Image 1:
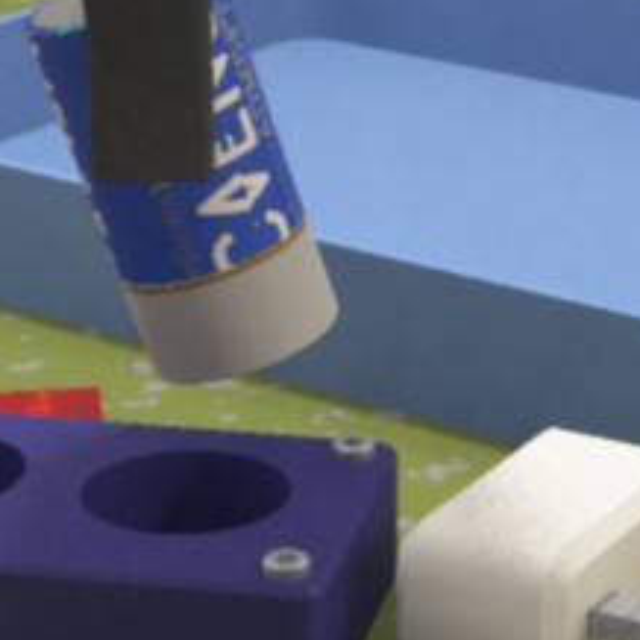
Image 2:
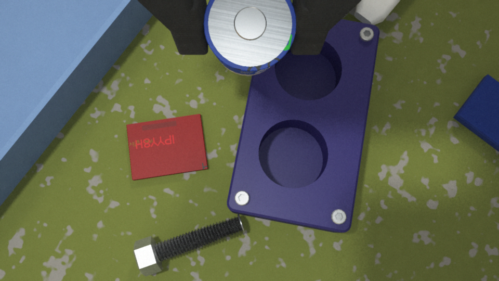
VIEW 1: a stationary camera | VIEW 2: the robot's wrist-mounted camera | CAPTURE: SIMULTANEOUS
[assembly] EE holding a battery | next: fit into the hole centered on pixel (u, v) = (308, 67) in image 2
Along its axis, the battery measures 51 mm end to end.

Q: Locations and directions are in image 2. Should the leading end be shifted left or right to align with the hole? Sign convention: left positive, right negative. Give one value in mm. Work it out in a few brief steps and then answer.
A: Leading end at (247, 41), hole at (308, 67)
Gap along the axis ≈ 11.3 mm
Pushed straight in, it lands at (247, 52)
Its miss has a component of 62.4 px left
Scale that way ≈ 2.47 px/mm
Offset = 62.4 / 2.47 = 25.3 mm
So: -25.3

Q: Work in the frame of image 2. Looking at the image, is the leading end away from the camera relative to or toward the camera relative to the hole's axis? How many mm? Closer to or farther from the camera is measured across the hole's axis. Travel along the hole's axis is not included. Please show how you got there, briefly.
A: Image 2: leading end at (247, 41), hole at (308, 67)
Image 1: leading end at (246, 340), hole at (186, 491)
Let g be the gap along the axis, d the offset away from image 2's camera, and s the offset to the right in image 2
s ≈ -25.2 mm
In image 2 it looks 2.0 mm out along the axis: 0.36 g + 0.92 d + 0.17 s = 2.0
In image 1 it looks 19.9 mm out along the axis: 0.92 g - 0.1 d - 0.39 s = 19.9
Solving: g = 11.2 mm, d = 2.4 mm
So: away, 2.4 mm

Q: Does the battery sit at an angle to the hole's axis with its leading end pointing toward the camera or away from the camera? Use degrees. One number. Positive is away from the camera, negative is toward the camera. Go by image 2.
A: 17

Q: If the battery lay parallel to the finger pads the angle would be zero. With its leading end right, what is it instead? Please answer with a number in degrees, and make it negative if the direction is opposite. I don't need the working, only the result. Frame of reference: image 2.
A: -1

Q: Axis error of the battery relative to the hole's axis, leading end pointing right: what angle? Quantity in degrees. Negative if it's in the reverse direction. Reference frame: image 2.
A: -4

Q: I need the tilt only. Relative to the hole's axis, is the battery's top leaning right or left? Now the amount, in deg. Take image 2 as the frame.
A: right, 4°
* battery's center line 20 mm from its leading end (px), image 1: (197, 204)
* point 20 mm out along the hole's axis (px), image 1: (180, 345)
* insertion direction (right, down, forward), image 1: [0.00, 0.90, 0.43]
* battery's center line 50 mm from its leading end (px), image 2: (250, 24)
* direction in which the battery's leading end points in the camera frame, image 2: [-0.02, -0.11, 0.99]
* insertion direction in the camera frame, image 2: [0.00, 0.19, 0.98]
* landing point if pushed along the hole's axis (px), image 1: (248, 419)
